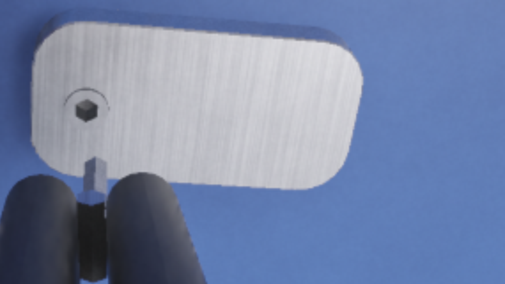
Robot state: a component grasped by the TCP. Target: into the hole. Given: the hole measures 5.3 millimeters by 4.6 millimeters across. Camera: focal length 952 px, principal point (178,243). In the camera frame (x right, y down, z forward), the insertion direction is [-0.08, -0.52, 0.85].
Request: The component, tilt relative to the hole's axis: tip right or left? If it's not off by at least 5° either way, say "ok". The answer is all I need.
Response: ok
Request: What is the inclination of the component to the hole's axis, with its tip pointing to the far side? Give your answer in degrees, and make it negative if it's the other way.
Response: 0.1
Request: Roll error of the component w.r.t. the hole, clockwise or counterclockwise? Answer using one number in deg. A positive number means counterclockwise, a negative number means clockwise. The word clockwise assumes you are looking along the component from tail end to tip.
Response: 5.0
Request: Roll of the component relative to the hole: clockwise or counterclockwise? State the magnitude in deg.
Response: counterclockwise, 5.0°
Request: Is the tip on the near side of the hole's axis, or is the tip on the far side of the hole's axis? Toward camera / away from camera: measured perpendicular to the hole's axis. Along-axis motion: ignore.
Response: far side
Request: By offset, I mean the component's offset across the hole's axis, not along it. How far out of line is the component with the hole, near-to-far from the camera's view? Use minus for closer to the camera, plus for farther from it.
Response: +2.8 mm
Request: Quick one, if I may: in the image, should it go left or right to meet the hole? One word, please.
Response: left
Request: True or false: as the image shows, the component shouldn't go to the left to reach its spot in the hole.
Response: False
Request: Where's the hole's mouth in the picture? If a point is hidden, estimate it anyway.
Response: (86,110)
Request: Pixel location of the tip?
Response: (96,167)
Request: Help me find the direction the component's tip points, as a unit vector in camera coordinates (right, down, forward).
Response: [-0.06, -0.52, 0.85]
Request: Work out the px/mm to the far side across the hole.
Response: 4.5
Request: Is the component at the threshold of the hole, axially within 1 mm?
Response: no
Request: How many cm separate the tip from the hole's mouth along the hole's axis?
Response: 2.02 cm
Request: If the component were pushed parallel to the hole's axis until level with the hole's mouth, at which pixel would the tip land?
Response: (95,123)
